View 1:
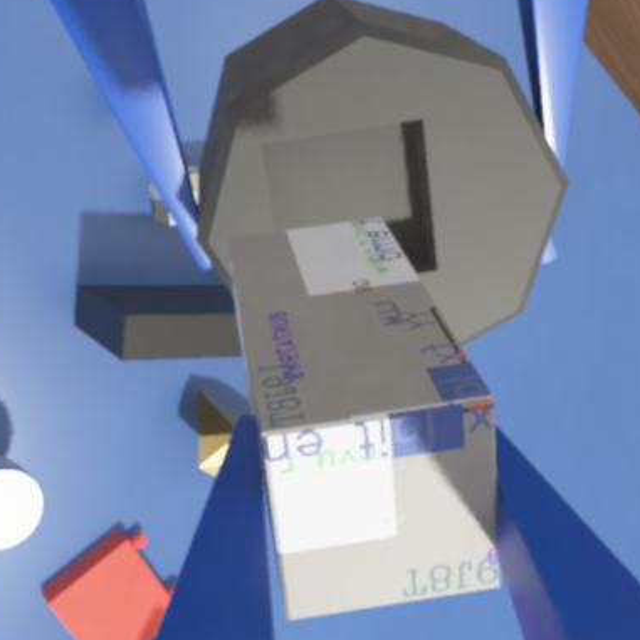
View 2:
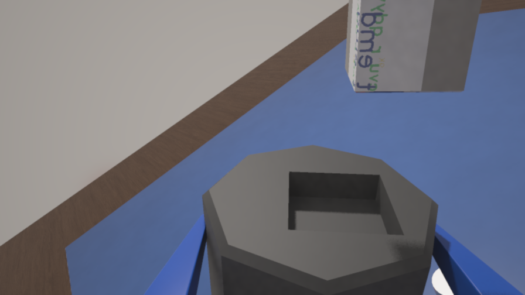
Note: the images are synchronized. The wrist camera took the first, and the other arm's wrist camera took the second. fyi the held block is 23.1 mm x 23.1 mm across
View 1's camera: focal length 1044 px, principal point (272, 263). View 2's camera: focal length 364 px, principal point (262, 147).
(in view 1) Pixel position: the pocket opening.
(351, 209)

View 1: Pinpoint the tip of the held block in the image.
(310, 297)

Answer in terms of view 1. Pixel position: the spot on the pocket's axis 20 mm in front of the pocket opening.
(367, 243)

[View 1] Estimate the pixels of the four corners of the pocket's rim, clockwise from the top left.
(260, 144), (423, 118), (437, 270), (283, 294)

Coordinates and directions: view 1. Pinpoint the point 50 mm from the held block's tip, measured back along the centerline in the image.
(374, 478)

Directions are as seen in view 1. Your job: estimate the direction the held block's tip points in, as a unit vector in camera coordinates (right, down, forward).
[-0.10, -0.36, 0.93]

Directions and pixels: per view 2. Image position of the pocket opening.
(339, 199)

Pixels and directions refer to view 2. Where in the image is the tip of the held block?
(396, 79)

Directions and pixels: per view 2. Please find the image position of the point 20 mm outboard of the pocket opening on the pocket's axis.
(346, 137)

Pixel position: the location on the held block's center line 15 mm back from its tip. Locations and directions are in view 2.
(404, 16)

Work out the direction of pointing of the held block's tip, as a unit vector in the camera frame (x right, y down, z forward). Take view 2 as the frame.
[0.04, 0.91, 0.42]

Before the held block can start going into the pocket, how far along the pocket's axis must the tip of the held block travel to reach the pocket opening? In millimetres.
36 mm

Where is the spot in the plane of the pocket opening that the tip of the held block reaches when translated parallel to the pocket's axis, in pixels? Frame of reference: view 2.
(376, 197)

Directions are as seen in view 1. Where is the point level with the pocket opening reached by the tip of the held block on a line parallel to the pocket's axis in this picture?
(293, 227)

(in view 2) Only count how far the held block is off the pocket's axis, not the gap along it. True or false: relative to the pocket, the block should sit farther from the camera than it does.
False

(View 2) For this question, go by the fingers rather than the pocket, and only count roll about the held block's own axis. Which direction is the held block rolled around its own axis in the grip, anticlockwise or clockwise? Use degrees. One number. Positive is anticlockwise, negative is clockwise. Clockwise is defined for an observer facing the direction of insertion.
7

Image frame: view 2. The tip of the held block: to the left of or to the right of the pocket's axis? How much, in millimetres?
Right, 10 mm

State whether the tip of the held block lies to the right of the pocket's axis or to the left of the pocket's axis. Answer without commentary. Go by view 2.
Right

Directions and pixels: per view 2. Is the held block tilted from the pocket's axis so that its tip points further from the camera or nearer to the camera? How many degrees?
Nearer, 1 deg

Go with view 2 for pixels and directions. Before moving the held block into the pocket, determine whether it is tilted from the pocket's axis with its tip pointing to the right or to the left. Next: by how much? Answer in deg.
Right, 3 deg

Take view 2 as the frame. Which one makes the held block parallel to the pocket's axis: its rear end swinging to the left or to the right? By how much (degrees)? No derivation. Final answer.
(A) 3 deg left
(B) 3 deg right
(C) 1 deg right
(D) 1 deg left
B
